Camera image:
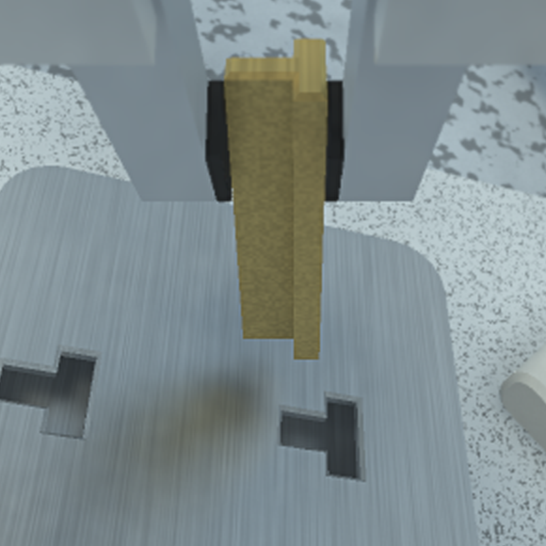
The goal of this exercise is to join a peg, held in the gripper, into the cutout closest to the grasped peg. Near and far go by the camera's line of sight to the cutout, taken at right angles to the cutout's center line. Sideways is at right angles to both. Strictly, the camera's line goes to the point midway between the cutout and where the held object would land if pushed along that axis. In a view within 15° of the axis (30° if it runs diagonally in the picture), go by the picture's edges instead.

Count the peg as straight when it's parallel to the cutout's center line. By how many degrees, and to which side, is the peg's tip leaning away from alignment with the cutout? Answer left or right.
18 degrees, right

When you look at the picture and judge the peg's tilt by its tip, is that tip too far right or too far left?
The tip is too far right.

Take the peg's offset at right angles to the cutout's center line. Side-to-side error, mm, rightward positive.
-19 mm

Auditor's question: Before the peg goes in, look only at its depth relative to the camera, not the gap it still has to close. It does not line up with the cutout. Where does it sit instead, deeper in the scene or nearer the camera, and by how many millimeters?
Deeper in the scene, 5 mm

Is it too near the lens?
No
